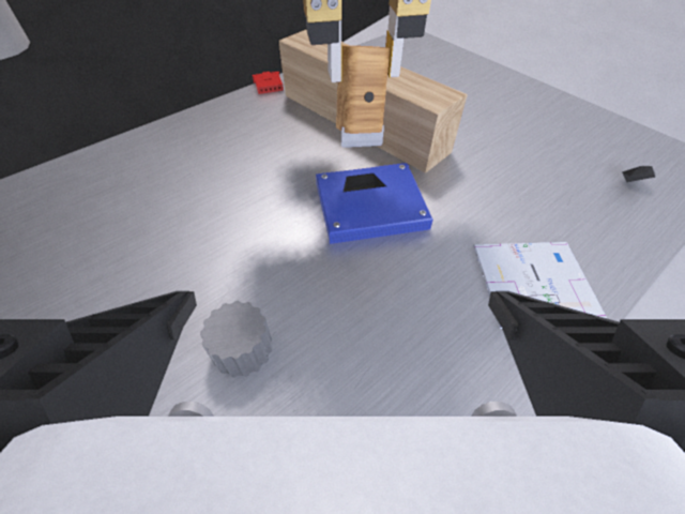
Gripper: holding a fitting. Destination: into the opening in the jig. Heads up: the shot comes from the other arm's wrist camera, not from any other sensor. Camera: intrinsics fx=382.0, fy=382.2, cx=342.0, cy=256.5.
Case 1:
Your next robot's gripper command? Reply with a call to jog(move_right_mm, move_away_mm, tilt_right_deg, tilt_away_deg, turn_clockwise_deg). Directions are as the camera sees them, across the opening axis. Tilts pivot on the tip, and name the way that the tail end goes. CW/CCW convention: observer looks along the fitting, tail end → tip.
jog(4.2, -2.9, -1, -21, 9)
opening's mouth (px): (362, 181)
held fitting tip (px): (357, 143)
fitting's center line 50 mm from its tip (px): (363, 55)
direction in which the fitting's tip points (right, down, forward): [-0.05, 0.86, 0.51]
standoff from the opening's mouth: 29 mm
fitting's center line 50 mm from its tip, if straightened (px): (361, 63)
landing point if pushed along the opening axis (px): (356, 178)
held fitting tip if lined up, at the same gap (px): (364, 146)
